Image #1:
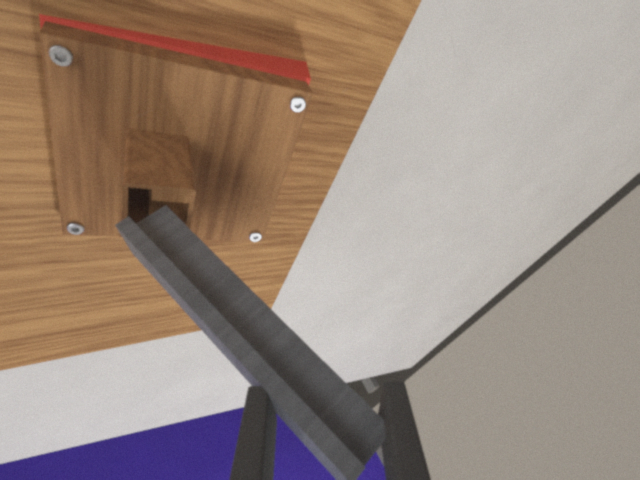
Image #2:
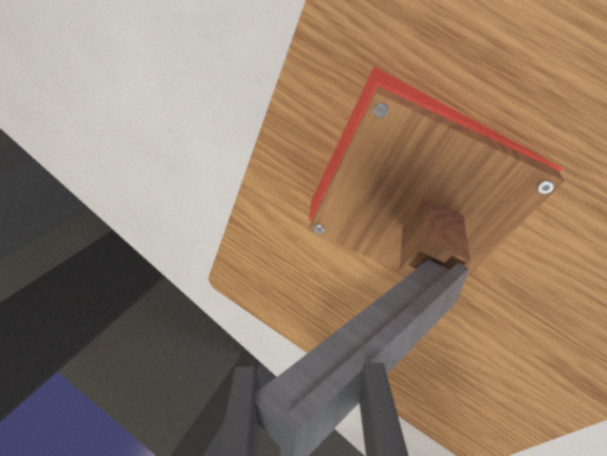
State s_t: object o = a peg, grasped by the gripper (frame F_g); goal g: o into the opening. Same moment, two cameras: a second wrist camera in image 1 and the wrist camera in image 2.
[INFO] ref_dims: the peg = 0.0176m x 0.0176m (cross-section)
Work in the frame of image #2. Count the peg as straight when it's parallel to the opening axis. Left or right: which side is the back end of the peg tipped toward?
Left
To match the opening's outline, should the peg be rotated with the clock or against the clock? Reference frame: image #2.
with
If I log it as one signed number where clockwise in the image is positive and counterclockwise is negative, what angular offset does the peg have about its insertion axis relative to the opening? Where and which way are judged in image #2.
-21°
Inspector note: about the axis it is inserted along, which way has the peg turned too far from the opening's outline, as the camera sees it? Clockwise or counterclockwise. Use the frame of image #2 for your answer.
counterclockwise
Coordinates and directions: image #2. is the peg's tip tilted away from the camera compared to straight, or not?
yes
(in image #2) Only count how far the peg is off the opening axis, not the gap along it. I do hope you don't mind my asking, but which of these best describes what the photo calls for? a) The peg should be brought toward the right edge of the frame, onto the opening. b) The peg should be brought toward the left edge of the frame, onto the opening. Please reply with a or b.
b
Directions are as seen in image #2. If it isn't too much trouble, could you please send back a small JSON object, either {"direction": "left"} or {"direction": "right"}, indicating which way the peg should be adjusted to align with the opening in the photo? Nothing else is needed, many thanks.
{"direction": "left"}
